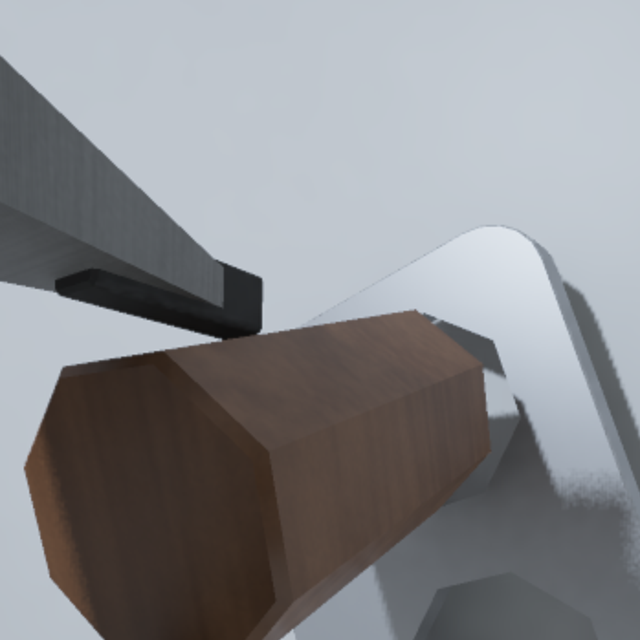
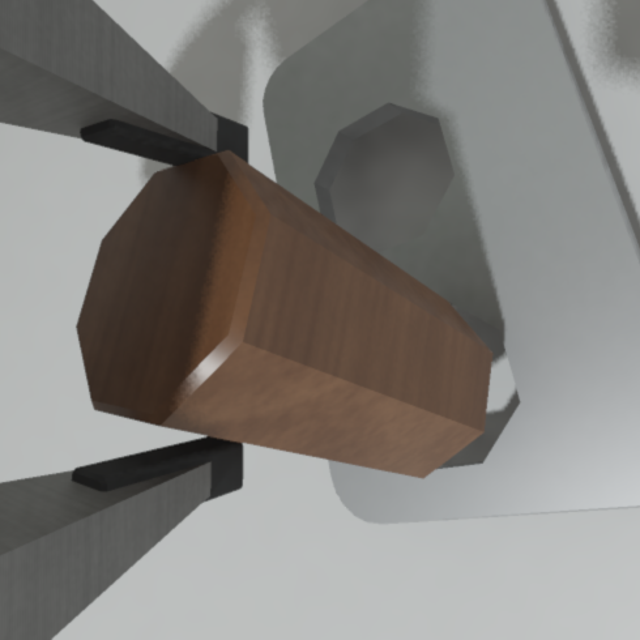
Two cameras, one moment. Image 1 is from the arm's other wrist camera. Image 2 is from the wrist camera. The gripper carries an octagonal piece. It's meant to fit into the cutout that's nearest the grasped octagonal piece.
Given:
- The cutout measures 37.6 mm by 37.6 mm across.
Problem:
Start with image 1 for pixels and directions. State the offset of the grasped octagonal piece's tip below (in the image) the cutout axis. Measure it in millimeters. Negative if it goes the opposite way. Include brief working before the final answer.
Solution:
Tip at (391, 414), cutout at (419, 415)
Gap along the axis ≈ 11.5 mm
Pushed straight in, it lands at (418, 415)
Its miss has a component of 0.2 px toward the top of the picture
Scale that way ≈ 4.97 px/mm
Offset = 0.2 / 4.97 = 0.0 mm
=> 0.0
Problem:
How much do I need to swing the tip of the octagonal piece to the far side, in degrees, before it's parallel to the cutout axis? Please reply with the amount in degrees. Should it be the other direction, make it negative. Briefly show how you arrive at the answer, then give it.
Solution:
Tip at (391, 414)
50 mm back along its center line: (235, 483)
If it were straight, that would be at (209, 408)
The difference has a component of 22.5 px to the near side
At about 5.67 px/mm, that's 22.5 / 5.67 = 4.0 mm
Its back end leans asin(4.0 / 50) = 5° that way, so its tip points to the far side
=> -5
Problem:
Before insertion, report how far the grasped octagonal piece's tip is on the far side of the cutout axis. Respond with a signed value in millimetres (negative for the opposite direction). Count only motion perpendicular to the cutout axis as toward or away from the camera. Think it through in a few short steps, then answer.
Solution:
Image 1: tip at (391, 414), cutout at (419, 415)
Image 2: tip at (405, 384), cutout at (427, 383)
Let g be the gap along the axis, d the offset away from image 1's camera, and s the offset downward in image 1
s ≈ 0.0 mm
In image 1 it looks 5.1 mm out along the axis: 0.44 g + 0.9 d = 5.1
In image 2 it looks 4.6 mm out along the axis: 0.41 g - 0.89 d - 0.18 s = 4.6
Solving: g = 11.4 mm, d = 0.1 mm
=> 0.1
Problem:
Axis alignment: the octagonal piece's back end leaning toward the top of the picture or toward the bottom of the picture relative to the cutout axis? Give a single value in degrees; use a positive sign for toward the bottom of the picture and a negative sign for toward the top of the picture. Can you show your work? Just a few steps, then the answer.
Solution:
Tip at (391, 414)
50 mm back along its center line: (235, 483)
If it were straight, that would be at (209, 408)
The difference has a component of 73.7 px toward the bottom of the picture
At about 7.57 px/mm, that's 73.7 / 7.57 = 9.7 mm
Its back end leans asin(9.7 / 50) = 11° that way, so its tip points toward the top of the picture
=> 11
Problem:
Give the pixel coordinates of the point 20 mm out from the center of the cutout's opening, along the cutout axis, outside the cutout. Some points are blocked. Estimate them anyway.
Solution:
(368, 413)
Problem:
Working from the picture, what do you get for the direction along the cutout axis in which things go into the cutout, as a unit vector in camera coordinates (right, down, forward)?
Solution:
[0.61, -0.06, 0.79]
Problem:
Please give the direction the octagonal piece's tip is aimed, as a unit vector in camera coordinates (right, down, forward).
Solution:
[0.54, -0.26, 0.80]
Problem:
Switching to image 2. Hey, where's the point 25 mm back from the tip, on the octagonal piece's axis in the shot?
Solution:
(339, 356)
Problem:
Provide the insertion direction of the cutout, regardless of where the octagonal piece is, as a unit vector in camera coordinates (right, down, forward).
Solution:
[0.65, 0.12, 0.75]
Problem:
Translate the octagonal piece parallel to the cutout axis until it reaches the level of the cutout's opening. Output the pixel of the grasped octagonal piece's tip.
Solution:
(428, 384)
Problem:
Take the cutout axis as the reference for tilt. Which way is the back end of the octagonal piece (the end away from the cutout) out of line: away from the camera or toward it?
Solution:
Away from the camera
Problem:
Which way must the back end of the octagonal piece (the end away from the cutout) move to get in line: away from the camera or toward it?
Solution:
Toward it
